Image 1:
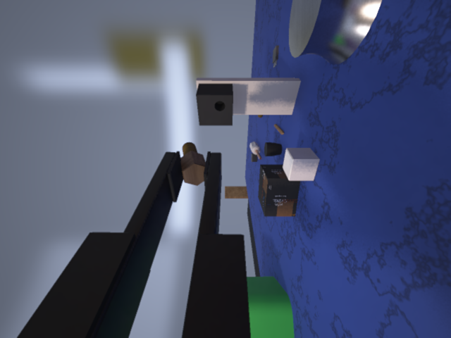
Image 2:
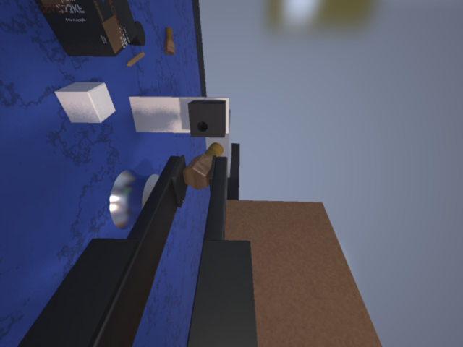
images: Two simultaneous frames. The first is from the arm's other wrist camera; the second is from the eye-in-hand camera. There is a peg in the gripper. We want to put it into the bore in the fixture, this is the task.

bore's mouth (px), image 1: (219, 106)
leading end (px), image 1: (189, 148)
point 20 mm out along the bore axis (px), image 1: (219, 115)
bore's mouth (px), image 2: (202, 126)
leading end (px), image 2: (216, 148)
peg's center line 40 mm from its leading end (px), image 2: (195, 179)
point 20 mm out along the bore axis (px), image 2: (199, 131)
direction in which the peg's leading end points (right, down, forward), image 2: [0.29, -0.59, 0.75]
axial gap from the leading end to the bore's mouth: 75 mm
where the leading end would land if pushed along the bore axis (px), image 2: (223, 127)
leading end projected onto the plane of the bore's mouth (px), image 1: (198, 105)
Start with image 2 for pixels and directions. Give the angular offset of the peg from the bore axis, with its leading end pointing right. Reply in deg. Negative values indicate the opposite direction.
15.3
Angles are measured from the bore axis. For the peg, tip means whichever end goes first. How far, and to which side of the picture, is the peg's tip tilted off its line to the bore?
15.3° to the right
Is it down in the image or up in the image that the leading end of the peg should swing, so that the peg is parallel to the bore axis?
down
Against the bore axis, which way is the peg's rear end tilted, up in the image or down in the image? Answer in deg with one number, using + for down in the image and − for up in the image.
11.4
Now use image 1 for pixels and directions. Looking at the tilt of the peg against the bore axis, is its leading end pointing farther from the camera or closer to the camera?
farther
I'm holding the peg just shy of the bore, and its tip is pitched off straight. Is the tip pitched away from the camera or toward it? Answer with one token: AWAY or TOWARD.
AWAY
